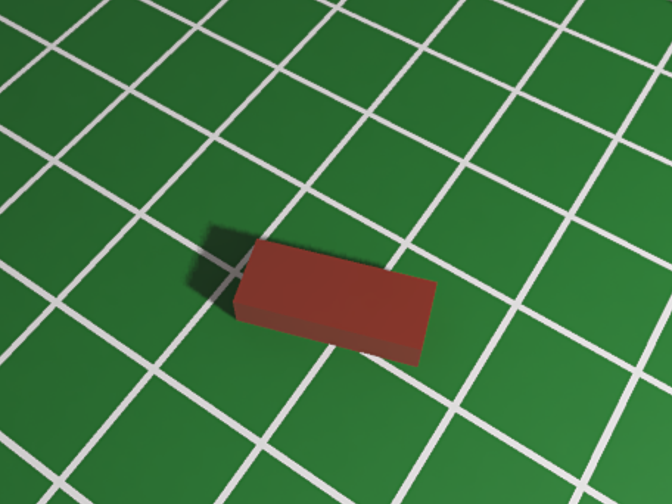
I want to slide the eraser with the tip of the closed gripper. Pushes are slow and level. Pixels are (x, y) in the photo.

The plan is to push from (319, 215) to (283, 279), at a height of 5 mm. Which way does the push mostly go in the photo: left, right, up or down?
down

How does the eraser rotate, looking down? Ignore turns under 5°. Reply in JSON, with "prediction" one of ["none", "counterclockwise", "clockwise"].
{"prediction": "counterclockwise"}
